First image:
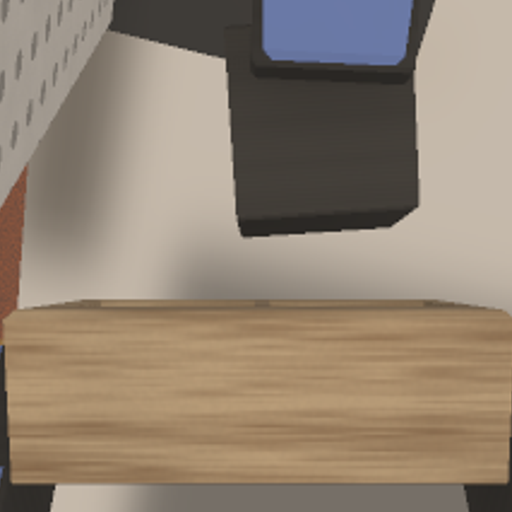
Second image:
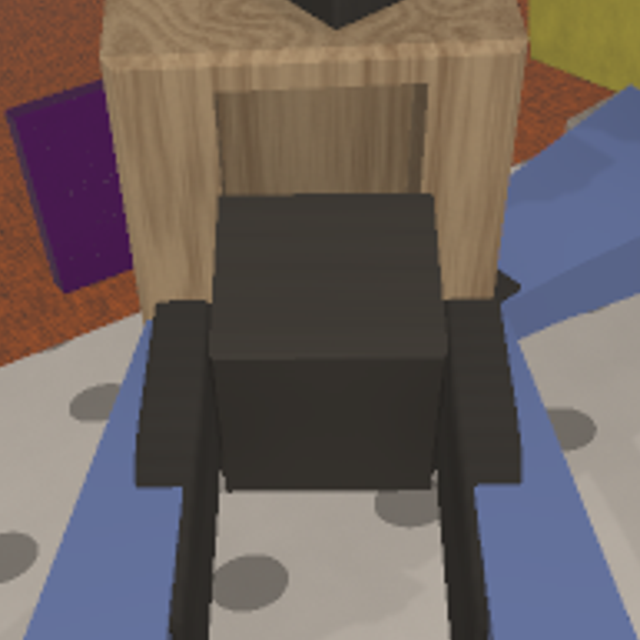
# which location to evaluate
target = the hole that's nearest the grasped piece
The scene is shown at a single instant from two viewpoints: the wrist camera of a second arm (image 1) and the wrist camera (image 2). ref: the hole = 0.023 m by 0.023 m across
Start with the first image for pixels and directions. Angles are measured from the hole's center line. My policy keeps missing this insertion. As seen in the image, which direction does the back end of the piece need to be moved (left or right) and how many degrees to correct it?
Right, 4 degrees
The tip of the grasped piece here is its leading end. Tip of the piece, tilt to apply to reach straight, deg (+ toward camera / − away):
-3°
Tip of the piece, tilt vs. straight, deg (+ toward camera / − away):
3°
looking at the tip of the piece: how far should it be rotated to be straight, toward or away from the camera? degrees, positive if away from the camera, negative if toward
+3°
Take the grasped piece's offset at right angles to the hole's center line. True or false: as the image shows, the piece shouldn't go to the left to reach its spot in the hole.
True
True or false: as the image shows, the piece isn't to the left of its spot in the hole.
False
